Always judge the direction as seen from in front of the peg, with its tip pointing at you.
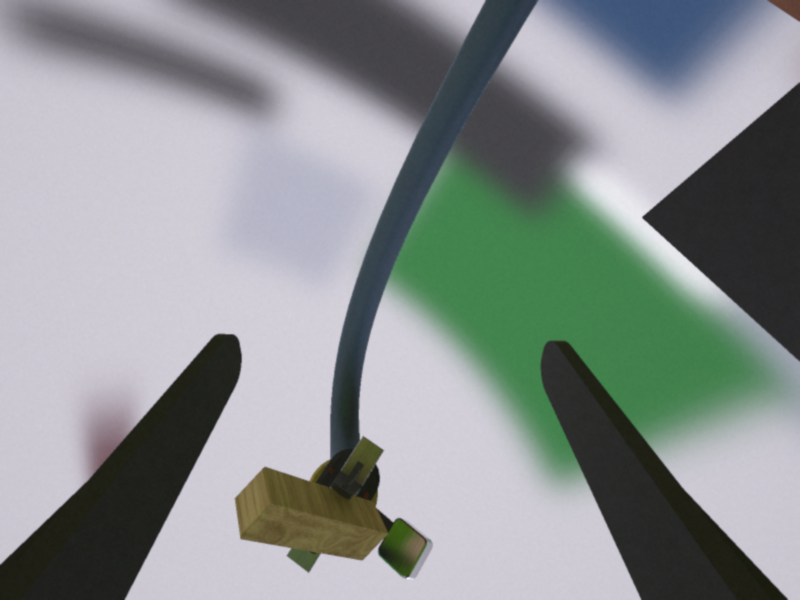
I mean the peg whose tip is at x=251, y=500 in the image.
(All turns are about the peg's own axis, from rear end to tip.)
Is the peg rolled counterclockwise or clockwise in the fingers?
Clockwise
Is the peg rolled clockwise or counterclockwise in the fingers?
Clockwise
